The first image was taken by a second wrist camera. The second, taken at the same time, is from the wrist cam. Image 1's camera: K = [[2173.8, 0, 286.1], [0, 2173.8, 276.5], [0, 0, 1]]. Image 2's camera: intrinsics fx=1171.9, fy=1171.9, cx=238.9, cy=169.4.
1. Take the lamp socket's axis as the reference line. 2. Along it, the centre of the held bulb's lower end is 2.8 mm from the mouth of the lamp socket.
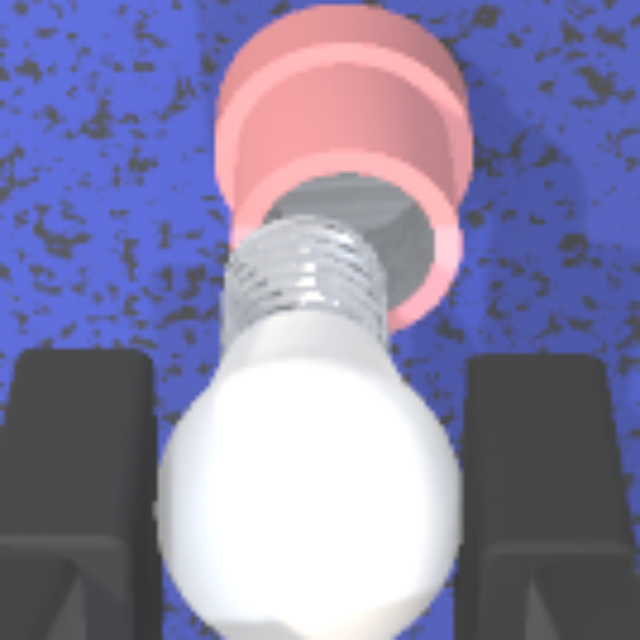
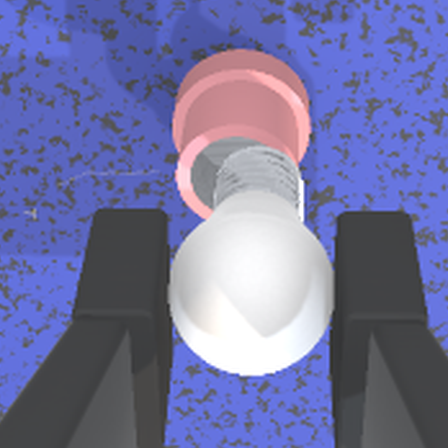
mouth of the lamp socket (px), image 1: (345, 248)
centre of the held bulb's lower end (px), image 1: (303, 278)
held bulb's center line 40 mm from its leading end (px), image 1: (311, 611)
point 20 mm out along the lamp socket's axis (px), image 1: (349, 390)
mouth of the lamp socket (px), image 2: (237, 177)
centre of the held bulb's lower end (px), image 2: (259, 181)
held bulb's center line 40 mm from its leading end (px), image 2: (247, 341)
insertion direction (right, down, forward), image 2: [0.04, -0.53, 0.85]
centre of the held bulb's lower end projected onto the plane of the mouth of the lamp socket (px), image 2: (260, 172)
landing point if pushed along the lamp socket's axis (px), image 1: (303, 259)
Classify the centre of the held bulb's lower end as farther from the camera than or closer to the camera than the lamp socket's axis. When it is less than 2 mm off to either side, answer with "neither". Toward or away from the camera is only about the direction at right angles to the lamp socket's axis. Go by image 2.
neither
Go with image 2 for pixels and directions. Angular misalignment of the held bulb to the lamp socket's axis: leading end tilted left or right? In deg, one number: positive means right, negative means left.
1
